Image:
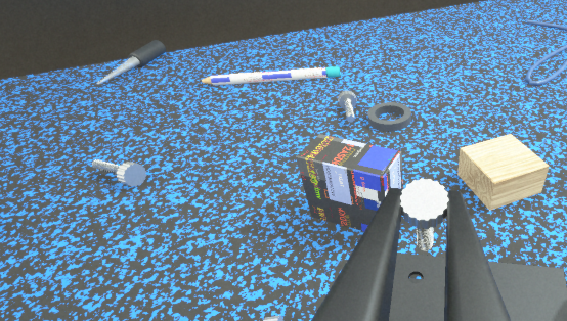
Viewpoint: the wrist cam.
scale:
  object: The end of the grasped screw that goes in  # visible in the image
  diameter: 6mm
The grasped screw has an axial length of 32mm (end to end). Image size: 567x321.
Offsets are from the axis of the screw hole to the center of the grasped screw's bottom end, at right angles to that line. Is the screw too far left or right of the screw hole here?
right

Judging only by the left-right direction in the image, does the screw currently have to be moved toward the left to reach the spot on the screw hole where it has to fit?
Yes

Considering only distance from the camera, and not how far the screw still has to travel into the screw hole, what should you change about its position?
Move it farther from the camera

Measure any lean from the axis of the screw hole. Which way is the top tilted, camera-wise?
Toward the camera.

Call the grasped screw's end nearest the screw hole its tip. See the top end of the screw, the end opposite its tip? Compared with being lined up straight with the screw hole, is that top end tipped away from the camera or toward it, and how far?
Toward the camera, 17.3 degrees.

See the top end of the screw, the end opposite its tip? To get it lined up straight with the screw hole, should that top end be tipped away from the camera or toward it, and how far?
Away from the camera, 17.3 degrees.
